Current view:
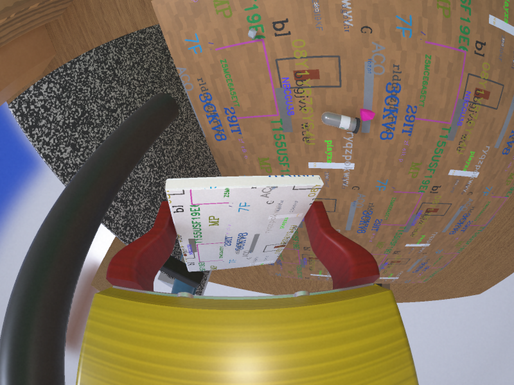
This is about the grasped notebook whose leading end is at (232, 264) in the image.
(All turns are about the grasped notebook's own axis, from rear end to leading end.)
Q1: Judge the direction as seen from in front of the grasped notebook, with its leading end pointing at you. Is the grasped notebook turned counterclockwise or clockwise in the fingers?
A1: clockwise
